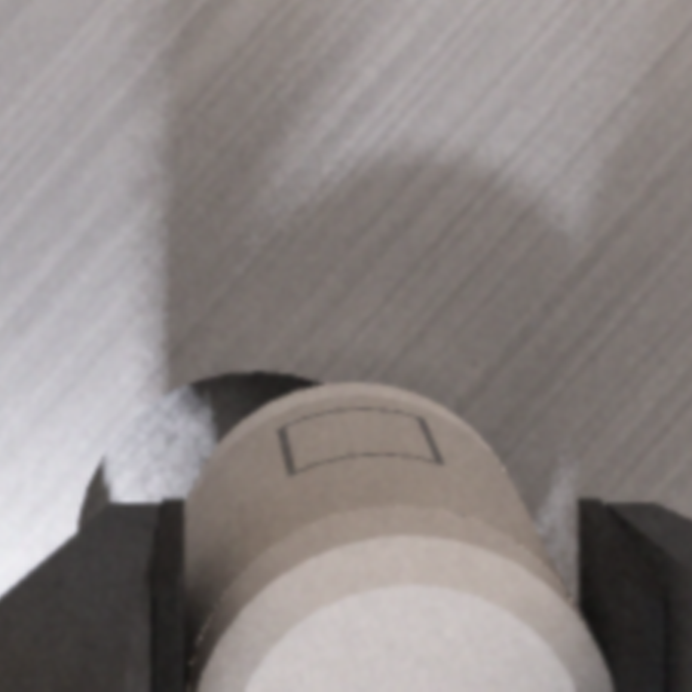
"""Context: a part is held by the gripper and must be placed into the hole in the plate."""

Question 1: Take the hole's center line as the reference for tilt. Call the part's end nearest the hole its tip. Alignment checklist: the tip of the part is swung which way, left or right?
left
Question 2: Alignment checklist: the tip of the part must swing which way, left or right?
right
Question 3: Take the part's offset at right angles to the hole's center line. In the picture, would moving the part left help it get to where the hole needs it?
Yes
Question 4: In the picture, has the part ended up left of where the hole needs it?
No
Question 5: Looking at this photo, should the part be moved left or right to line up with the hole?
It should be moved left.
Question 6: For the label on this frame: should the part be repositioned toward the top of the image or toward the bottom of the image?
Bottom
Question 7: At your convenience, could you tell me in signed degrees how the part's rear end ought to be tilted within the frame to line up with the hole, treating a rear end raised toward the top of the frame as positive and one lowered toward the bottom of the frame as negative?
+5.4°
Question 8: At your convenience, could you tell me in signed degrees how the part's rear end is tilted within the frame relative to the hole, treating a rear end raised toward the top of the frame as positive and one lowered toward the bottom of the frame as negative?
-5.4°
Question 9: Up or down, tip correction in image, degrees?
Down 5.4°
